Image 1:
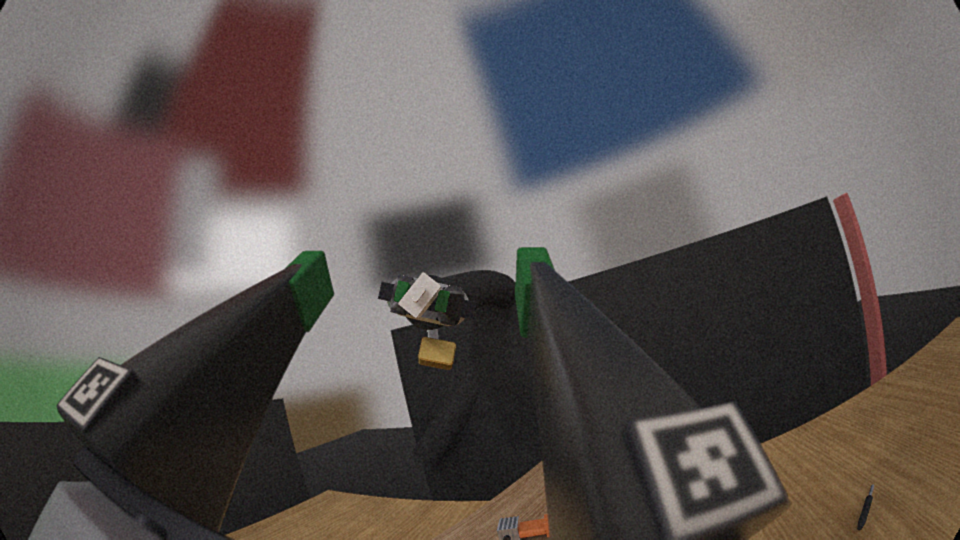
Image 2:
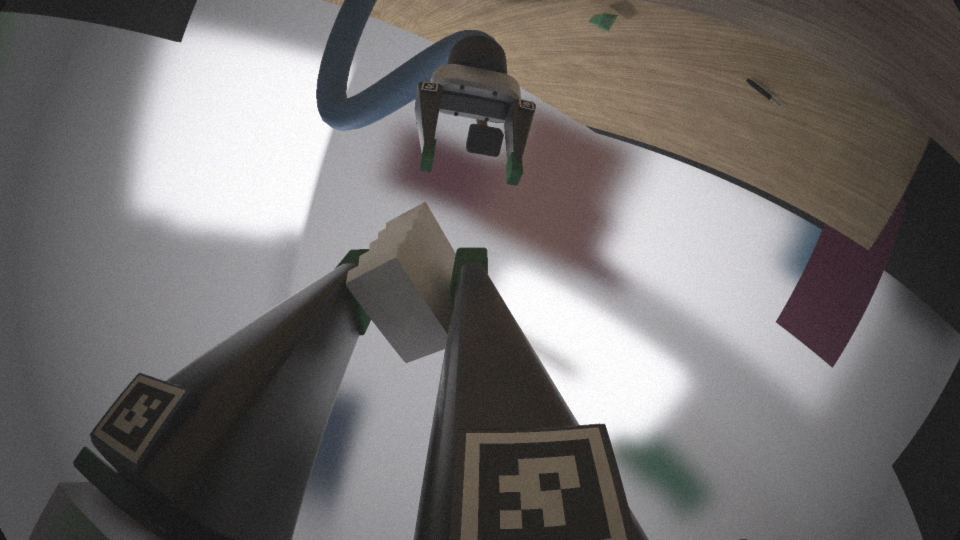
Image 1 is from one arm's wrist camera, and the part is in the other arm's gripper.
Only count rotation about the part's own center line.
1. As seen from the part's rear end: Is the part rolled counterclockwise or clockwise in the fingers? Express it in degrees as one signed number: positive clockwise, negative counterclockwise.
-26
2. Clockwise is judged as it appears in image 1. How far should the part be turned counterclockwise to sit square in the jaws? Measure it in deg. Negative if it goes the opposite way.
26
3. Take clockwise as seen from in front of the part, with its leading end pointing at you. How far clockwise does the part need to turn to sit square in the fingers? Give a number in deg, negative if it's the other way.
-26
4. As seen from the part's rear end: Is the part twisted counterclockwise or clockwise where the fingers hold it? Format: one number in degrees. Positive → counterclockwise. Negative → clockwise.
26
